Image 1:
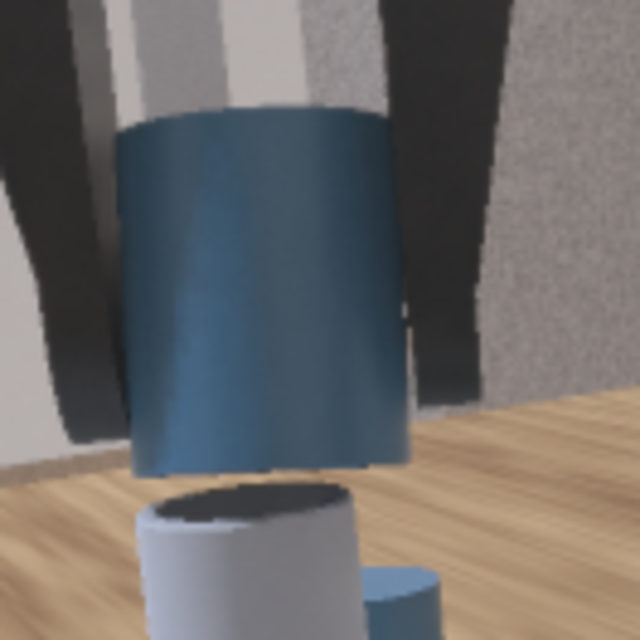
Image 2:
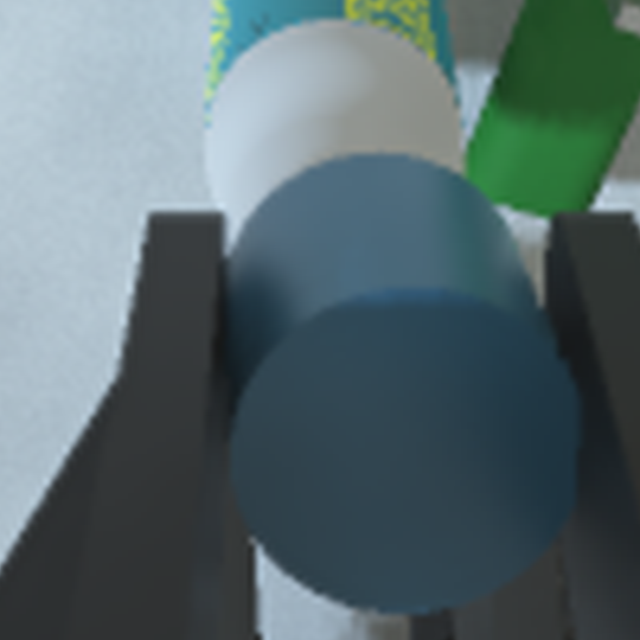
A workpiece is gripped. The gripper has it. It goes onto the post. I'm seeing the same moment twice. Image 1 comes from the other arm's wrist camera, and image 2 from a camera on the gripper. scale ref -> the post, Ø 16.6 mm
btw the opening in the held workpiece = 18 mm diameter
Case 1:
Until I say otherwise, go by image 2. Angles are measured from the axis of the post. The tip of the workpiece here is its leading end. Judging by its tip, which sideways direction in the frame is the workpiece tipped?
Left
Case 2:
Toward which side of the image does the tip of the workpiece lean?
Left
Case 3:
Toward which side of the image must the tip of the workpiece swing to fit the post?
Right
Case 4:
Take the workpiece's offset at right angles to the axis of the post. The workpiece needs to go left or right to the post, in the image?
Left
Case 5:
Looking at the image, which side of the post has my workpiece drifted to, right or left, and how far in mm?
Right, 2.3 mm
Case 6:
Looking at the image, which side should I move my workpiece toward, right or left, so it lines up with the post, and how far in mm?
Left, 2.3 mm
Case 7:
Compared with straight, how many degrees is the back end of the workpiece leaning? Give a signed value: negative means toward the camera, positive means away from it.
-10°
